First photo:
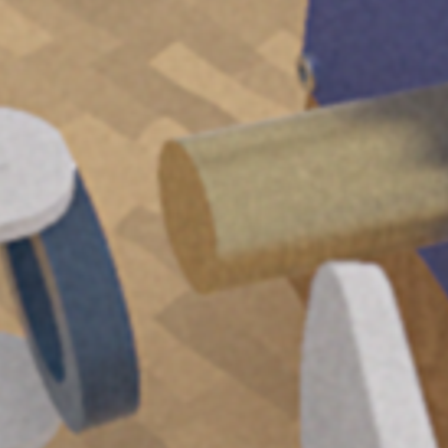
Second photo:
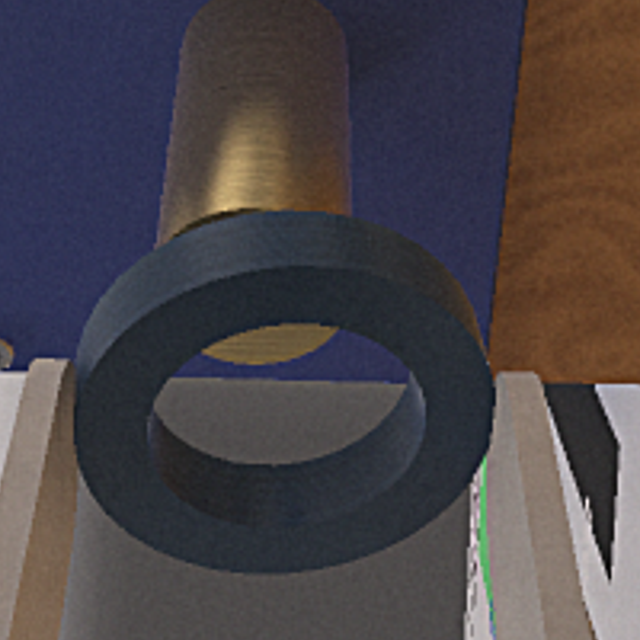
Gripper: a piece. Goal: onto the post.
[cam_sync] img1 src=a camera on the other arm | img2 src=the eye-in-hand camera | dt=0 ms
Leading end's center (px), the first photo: (88, 271)
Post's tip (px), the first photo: (187, 216)
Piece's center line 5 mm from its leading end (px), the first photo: (52, 282)
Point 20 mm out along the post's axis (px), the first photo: (43, 247)
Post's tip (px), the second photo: (252, 288)
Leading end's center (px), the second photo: (279, 369)
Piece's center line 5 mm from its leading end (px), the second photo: (284, 407)
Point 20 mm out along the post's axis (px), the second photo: (245, 432)
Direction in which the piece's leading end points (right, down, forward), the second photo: [-0.08, -0.53, 0.85]
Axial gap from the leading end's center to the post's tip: 15 mm
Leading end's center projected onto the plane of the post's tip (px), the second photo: (282, 266)
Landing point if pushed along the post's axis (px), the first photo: (194, 248)
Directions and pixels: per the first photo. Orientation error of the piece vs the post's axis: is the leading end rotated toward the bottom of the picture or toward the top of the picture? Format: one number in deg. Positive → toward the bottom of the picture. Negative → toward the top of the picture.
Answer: -4
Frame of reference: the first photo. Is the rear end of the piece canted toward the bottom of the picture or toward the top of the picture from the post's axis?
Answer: Down
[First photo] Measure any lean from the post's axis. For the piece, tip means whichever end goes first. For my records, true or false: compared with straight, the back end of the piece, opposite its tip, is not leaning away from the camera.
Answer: False
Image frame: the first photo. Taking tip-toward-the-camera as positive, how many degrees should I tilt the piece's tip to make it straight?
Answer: -5 degrees
